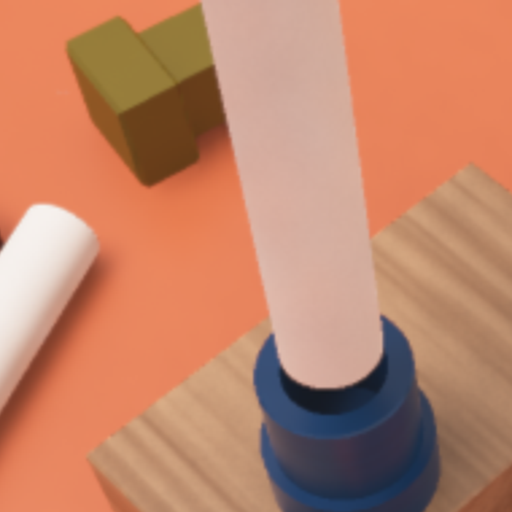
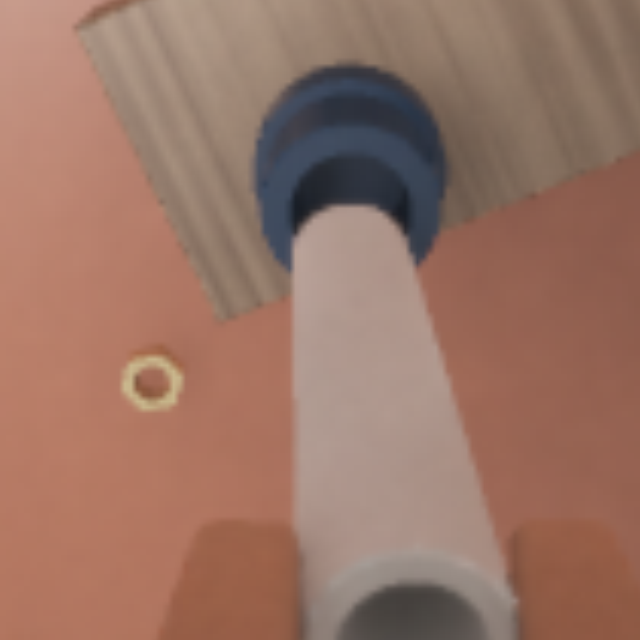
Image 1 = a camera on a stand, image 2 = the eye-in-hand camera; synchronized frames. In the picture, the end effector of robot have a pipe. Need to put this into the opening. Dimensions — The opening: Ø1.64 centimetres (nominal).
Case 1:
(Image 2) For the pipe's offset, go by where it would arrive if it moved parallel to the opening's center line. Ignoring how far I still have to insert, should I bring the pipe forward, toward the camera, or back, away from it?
I should bring it forward.
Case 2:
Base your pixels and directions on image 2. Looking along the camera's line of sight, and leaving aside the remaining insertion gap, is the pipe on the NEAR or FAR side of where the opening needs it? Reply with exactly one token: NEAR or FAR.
FAR
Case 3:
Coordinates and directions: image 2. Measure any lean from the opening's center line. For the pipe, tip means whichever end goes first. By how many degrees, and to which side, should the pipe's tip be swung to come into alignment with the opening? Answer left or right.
2 degrees, right
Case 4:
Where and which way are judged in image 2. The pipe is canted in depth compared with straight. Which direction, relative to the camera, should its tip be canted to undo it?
Toward the camera
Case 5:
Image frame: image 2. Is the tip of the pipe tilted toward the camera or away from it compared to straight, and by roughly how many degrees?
Away from the camera, 3°
